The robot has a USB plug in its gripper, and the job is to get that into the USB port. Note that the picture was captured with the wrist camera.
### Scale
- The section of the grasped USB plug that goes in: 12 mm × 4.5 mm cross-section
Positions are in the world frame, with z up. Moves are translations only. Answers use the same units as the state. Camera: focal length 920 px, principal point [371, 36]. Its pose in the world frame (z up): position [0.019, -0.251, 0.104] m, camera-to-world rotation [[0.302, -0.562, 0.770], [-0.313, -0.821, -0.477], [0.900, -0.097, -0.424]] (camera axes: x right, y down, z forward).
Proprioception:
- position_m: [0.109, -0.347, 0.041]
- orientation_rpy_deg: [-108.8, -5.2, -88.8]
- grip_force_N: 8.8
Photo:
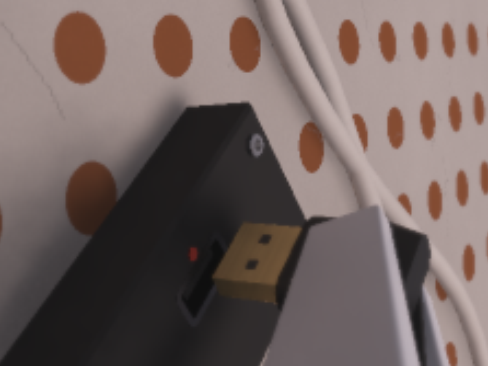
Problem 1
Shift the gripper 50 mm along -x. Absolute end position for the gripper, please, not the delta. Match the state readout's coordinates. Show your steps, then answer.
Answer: Now at [0.109, -0.347, 0.041]
Move by [-0.050, 0.000, 0.000]
x: 0.109 - 0.050 = 0.059
y: -0.347 + 0.000 = -0.347
z: 0.041 + 0.000 = 0.041
Final answer: [0.059, -0.347, 0.041]
